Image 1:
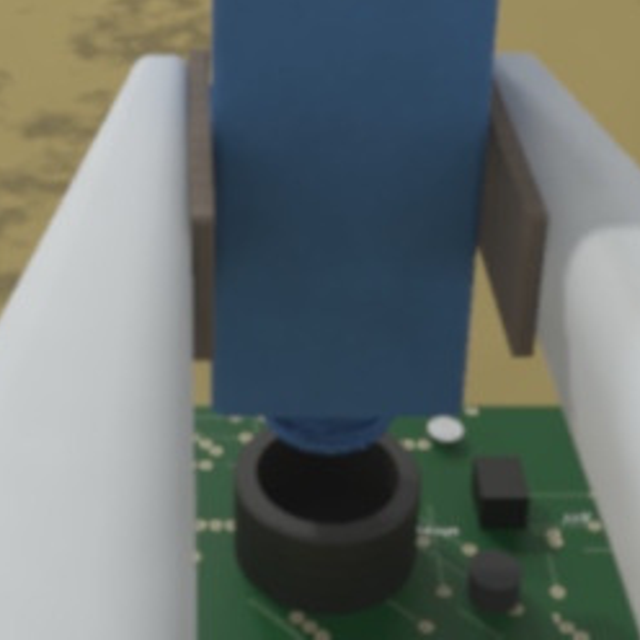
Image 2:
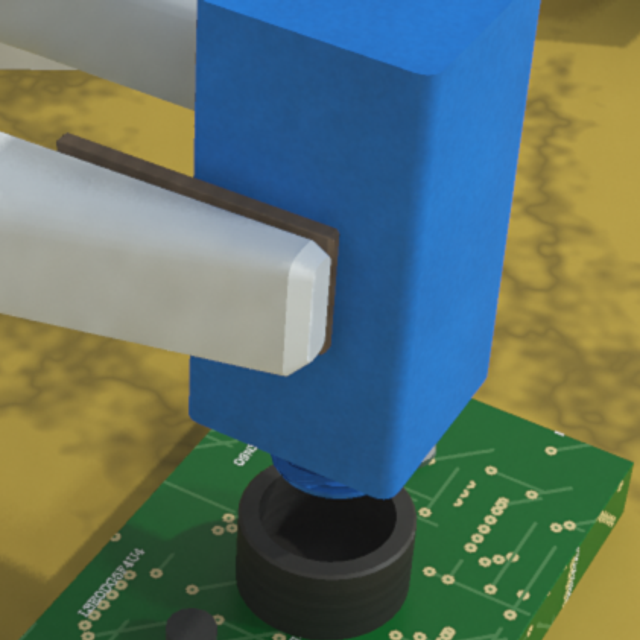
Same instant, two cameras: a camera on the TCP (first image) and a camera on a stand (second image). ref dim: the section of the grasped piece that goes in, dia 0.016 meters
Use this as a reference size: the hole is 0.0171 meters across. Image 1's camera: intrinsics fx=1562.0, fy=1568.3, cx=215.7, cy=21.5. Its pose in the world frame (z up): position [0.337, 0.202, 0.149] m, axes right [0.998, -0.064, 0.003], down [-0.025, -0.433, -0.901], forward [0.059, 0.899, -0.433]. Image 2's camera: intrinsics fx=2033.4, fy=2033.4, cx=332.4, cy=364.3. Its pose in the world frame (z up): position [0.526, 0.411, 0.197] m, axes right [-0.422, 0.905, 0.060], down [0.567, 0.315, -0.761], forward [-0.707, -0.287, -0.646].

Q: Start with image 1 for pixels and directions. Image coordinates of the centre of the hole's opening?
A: (327, 472)

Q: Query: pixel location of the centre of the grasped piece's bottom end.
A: (326, 410)

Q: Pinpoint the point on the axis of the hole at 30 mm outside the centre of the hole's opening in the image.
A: (336, 259)

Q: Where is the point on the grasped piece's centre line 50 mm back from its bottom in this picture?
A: (343, 18)

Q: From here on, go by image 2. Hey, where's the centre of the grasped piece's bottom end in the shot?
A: (335, 456)

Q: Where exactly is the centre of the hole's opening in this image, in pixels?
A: (327, 512)

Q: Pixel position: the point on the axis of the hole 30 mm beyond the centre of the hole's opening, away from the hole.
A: (343, 323)

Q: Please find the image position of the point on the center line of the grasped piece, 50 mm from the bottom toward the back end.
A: (364, 106)

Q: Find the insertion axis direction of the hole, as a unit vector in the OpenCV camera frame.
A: [-0.06, 0.76, 0.65]

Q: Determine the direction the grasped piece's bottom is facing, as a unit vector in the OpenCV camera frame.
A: [-0.06, 0.76, 0.65]

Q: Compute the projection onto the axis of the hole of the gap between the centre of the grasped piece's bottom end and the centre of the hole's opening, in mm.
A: 9.1 mm

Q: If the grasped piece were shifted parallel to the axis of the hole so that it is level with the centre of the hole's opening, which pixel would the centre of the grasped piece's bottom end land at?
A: (330, 510)

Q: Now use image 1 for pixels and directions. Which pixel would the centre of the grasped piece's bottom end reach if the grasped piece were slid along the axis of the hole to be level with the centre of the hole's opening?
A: (323, 471)
